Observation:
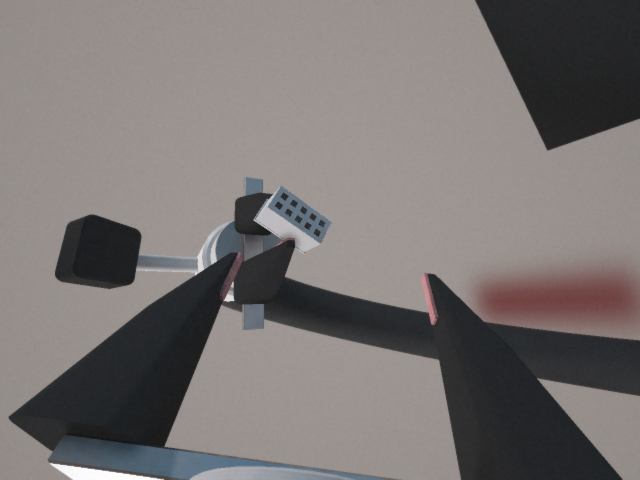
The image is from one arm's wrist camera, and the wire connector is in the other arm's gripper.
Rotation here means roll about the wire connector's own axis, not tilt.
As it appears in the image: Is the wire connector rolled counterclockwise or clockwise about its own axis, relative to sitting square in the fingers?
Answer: clockwise
